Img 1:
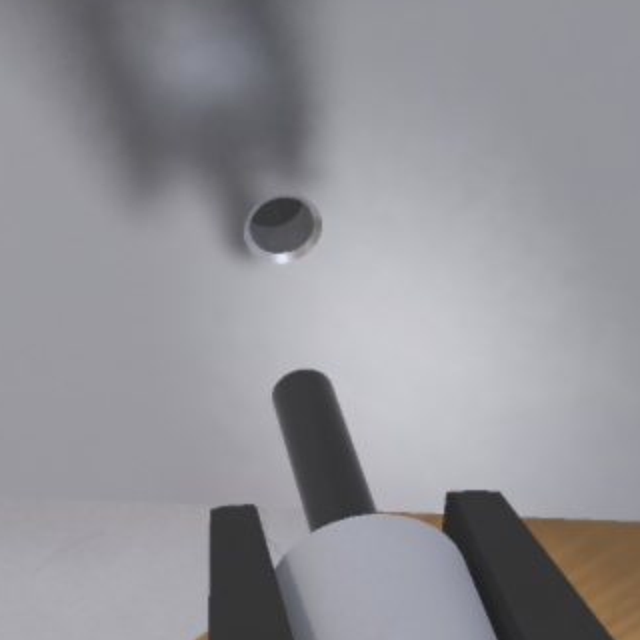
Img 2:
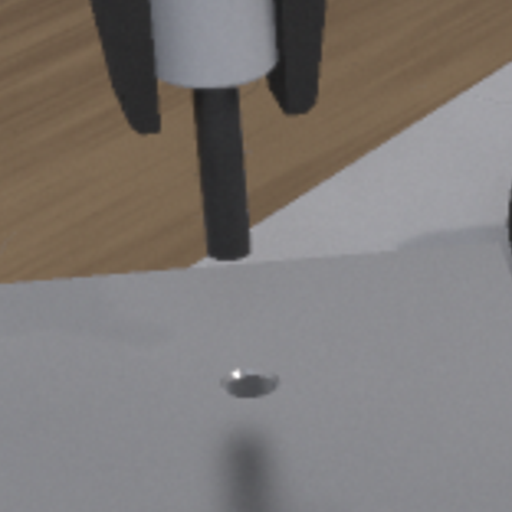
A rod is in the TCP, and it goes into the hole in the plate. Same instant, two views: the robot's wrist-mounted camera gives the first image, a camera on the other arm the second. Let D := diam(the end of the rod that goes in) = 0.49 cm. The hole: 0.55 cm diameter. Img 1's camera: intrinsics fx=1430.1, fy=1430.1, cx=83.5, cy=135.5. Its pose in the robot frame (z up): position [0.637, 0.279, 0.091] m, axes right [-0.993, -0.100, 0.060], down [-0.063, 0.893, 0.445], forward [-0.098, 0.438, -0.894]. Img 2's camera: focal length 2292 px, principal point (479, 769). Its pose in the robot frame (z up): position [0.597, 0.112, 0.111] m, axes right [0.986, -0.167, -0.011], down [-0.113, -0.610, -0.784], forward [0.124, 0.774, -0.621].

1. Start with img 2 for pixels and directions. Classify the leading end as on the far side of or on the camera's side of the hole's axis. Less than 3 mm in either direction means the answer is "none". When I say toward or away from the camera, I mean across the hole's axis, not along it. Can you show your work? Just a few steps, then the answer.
Img 2: leading end at (229, 251), hole at (249, 383)
Img 1: leading end at (302, 394), hole at (283, 229)
Let g be the gap along the axis, d the offset away from img 2's camera, and s the offset to the right in img 2
s ≈ -1.0 mm
In img 2 it looks 14.4 mm out along the axis: 0.88 g + 0.48 d = 14.4
In img 1 it looks -3.0 mm across the axis (right is positive): -0.49 d - 0.87 s = -3.0
Solving: g = 12.1 mm, d = 7.9 mm
Answer: Far side

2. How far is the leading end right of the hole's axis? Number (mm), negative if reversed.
-1.0

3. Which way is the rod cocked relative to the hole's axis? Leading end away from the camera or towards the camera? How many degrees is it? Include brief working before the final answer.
Leading end at (229, 251)
20 mm back along its center line: (213, 74)
If it were straight, that would be at (214, 74)
The difference has a component of 0.5 px away from the camera
At about 3.61 px/mm, that's 0.5 / 3.61 = 0.1 mm
Its back end leans asin(0.1 / 20) = 0° that way
Answer: 0 deg

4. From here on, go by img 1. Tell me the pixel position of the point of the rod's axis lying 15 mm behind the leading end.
(344, 525)

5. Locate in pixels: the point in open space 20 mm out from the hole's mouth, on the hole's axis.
(334, 369)

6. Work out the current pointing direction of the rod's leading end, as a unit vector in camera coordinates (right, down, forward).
[-0.06, -0.45, 0.89]

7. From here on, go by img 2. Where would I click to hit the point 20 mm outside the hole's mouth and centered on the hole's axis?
(235, 214)

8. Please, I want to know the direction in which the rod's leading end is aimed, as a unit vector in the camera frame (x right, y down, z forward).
[0.01, 0.79, 0.62]

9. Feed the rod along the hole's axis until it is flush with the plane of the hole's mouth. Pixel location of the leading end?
(237, 349)

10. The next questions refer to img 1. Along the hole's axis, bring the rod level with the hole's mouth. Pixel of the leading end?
(275, 310)
